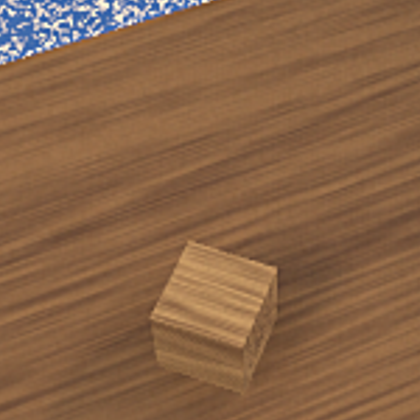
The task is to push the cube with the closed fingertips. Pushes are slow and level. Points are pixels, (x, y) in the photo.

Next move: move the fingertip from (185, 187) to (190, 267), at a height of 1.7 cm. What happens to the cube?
It slides, and turns counterclockwise by about 10° (seen from above).
